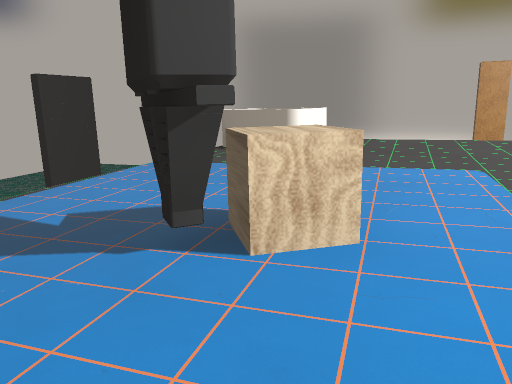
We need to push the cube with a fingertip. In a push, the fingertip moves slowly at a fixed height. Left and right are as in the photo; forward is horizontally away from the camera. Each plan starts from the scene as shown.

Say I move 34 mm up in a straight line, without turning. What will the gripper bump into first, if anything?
Nothing

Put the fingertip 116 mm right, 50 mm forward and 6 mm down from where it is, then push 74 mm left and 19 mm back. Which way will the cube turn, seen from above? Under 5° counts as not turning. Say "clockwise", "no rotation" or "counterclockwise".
counterclockwise

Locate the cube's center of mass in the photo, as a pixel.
(288, 181)
